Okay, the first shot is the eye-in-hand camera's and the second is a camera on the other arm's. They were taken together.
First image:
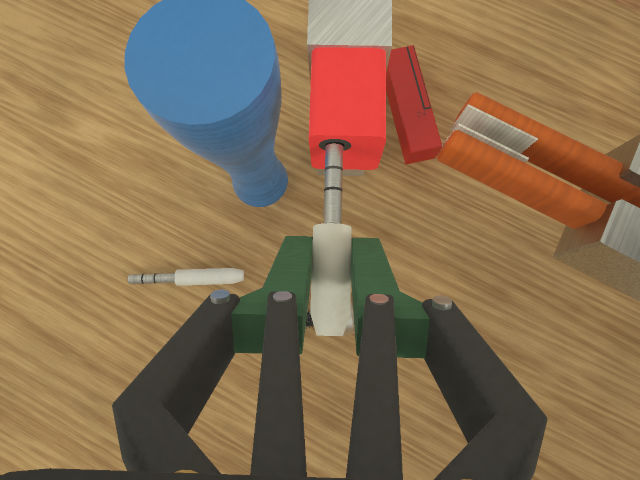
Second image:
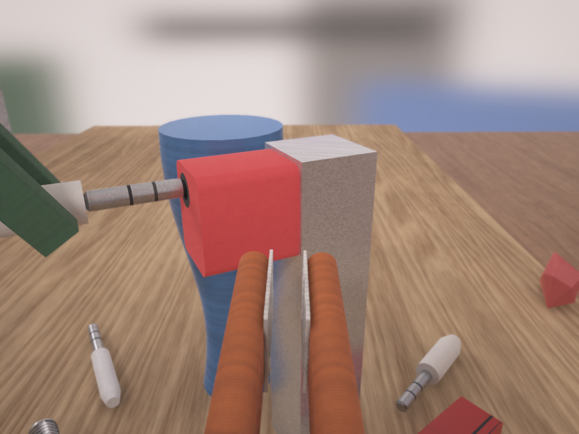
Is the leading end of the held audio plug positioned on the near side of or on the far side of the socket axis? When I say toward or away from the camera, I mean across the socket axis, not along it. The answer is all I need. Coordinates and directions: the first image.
near side
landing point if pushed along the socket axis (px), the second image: (184, 187)
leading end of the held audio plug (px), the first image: (334, 144)
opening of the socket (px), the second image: (184, 190)
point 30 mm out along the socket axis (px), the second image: (85, 205)
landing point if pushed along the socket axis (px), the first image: (334, 144)
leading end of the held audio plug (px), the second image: (183, 187)
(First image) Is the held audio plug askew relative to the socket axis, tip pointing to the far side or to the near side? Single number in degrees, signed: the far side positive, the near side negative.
0
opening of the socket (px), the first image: (335, 145)
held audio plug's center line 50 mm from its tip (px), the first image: (331, 286)
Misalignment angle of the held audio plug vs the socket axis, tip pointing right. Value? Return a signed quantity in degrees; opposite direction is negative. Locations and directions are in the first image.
0
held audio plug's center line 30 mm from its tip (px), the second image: (84, 201)
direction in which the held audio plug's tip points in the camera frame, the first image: [0.03, -0.98, 0.20]
